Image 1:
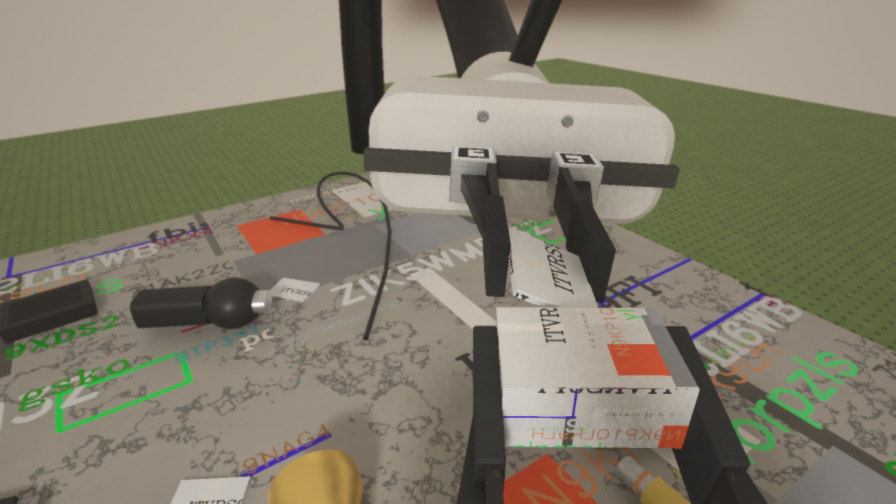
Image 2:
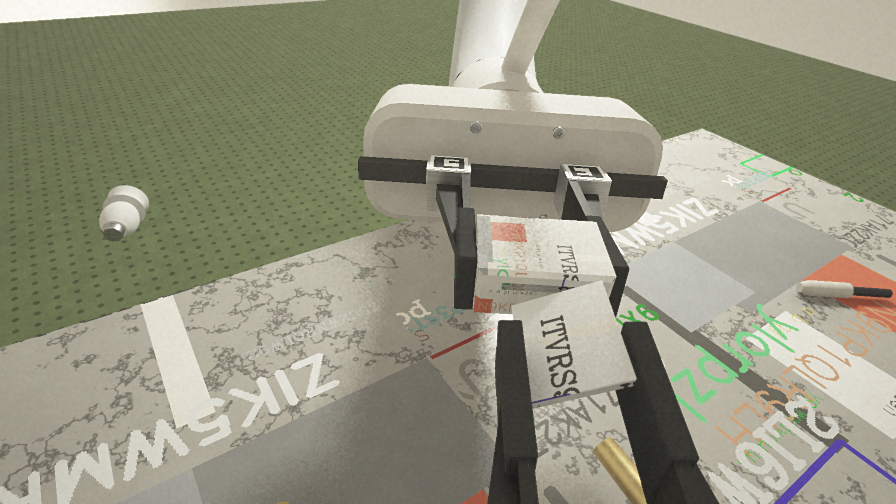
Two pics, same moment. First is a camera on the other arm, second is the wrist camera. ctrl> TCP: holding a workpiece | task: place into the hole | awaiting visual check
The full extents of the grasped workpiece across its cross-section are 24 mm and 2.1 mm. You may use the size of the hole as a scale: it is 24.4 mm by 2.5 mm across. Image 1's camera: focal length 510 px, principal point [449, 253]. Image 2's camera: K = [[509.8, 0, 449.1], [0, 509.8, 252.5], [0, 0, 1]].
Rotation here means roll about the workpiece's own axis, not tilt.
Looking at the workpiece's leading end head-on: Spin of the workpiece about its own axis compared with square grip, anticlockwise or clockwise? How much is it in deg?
clockwise, 21.7°
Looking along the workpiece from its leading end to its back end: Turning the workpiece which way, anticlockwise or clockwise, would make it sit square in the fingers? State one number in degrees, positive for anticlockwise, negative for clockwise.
21.7
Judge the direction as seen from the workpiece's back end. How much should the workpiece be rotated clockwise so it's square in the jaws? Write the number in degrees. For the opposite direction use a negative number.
21.7
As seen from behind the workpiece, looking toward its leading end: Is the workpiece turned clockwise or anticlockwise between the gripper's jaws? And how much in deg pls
anticlockwise, 21.7°
